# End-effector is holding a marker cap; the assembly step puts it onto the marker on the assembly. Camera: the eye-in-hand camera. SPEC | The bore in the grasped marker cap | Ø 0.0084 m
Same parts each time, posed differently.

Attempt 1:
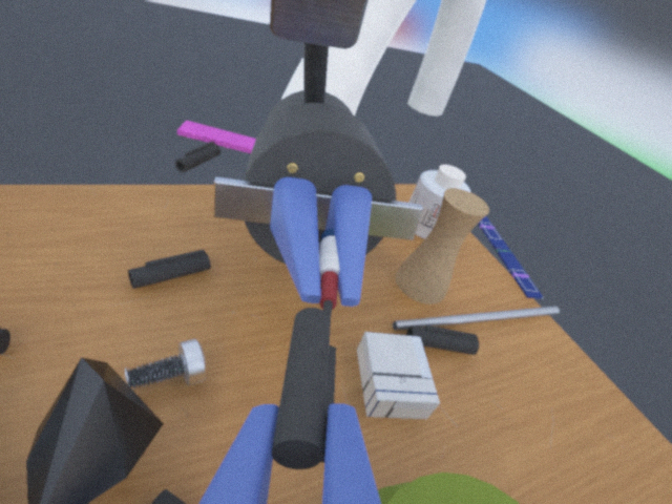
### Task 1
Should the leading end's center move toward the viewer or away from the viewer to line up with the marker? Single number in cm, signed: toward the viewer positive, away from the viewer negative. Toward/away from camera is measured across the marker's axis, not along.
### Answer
-0.17

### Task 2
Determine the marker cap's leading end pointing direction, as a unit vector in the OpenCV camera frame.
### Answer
[0.02, -0.54, 0.84]

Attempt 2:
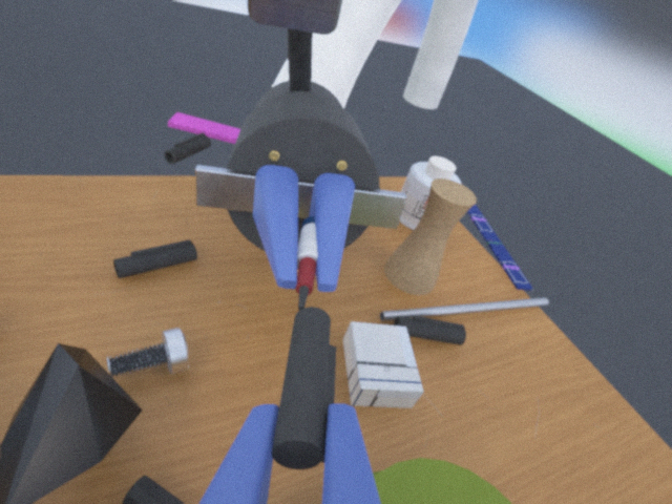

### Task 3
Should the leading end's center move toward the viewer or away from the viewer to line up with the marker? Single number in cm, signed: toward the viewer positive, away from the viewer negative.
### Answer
+0.14

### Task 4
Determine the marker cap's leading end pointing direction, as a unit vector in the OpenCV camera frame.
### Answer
[0.02, -0.55, 0.84]

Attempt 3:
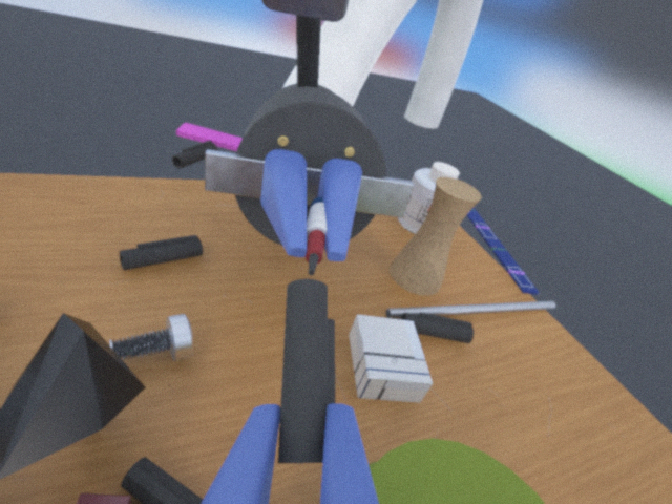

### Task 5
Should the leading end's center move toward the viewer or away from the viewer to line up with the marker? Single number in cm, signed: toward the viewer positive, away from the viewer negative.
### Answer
-0.35

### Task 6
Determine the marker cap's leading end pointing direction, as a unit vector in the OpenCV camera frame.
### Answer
[-0.01, -0.89, 0.45]

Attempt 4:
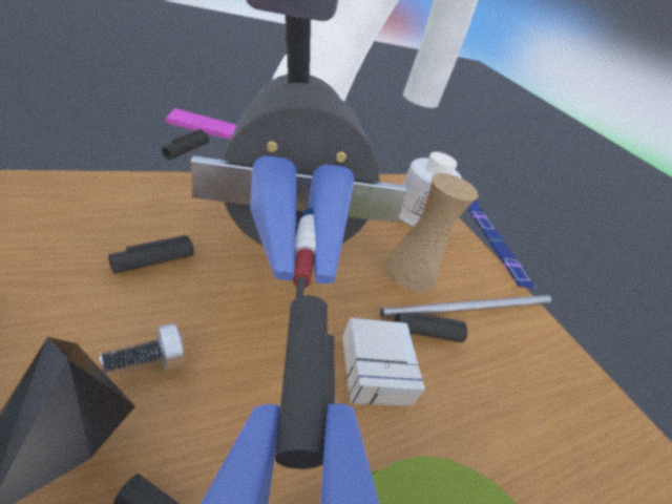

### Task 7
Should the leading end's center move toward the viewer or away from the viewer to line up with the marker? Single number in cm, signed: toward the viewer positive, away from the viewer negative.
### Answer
+0.06

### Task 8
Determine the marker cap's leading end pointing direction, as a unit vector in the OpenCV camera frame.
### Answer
[-0.01, -0.69, 0.73]

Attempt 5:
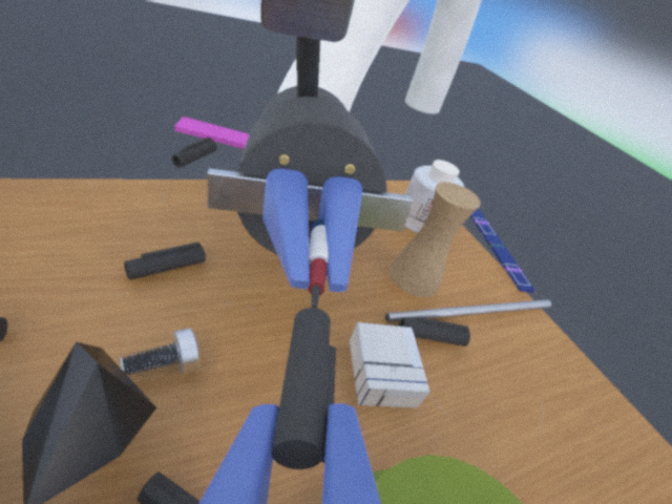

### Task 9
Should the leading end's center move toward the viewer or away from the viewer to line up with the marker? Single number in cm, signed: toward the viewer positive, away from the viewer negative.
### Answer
0.00

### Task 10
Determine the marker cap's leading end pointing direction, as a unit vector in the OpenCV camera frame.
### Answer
[0.02, -0.54, 0.84]

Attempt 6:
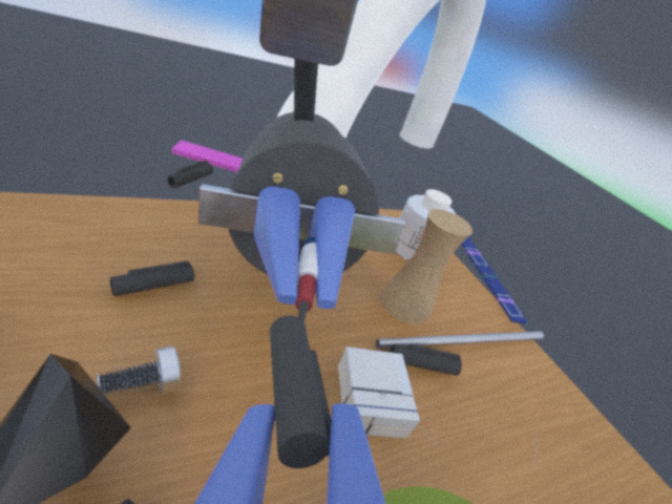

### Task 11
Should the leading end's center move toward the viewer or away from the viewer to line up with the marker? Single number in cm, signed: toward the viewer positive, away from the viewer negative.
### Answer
+0.27

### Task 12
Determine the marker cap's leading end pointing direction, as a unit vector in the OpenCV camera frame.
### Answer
[-0.19, -0.45, 0.87]

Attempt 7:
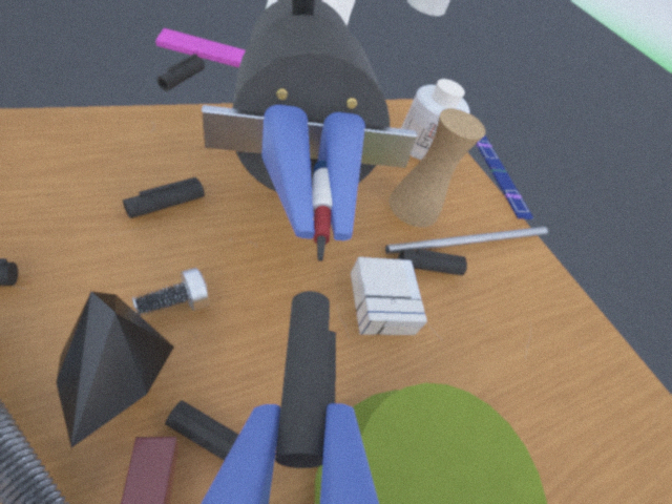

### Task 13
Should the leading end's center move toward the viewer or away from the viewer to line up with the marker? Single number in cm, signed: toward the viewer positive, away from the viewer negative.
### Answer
-0.11

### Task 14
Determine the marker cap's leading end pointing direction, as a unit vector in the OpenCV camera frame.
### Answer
[0.01, -0.74, 0.67]

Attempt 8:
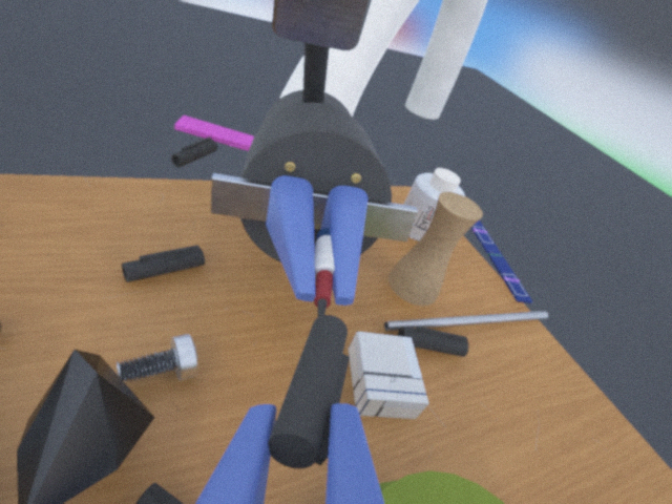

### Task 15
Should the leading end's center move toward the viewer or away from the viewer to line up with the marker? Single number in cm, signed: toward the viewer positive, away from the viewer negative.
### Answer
0.00

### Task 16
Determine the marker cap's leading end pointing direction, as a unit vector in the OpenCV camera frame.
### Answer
[0.17, -0.45, 0.88]
